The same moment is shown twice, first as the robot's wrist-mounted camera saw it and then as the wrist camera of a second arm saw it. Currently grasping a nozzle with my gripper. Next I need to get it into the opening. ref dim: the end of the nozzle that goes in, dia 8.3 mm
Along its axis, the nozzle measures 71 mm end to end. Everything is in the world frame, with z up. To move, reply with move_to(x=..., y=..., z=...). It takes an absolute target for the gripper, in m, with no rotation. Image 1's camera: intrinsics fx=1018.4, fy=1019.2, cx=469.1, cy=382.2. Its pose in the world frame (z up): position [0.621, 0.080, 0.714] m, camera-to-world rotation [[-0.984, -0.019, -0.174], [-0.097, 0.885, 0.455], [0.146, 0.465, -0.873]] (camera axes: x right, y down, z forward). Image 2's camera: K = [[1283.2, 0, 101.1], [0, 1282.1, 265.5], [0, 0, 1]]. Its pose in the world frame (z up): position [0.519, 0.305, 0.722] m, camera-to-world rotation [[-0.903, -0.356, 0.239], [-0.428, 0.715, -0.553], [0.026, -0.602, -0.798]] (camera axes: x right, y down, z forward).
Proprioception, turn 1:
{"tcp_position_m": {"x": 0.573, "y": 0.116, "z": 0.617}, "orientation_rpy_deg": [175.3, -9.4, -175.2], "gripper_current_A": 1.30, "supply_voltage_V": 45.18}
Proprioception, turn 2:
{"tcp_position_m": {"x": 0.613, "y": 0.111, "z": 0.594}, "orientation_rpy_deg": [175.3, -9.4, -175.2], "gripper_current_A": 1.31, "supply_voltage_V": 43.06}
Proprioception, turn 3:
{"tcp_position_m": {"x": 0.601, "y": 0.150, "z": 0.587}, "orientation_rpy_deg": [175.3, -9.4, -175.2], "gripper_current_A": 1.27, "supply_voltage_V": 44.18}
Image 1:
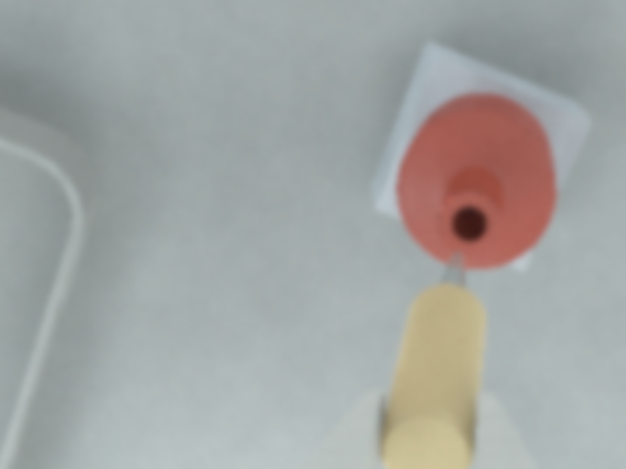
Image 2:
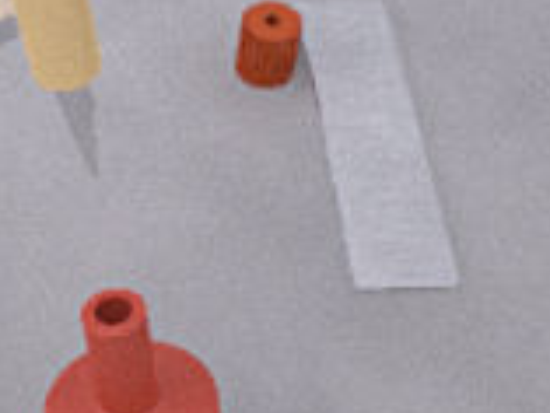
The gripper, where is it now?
{"x": 0.601, "y": 0.150, "z": 0.587}
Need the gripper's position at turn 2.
{"x": 0.613, "y": 0.111, "z": 0.594}
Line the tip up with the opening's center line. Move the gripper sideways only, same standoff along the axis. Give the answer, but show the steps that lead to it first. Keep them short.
Now at {"x": 0.601, "y": 0.150, "z": 0.587}
Move by {"x": -0.001, "y": 0.003, "z": 0.000}
x: 0.601 - 0.001 = 0.600
y: 0.150 + 0.003 = 0.153
z: 0.587 + 0.000 = 0.587
So: move_to(x=0.600, y=0.153, z=0.587)
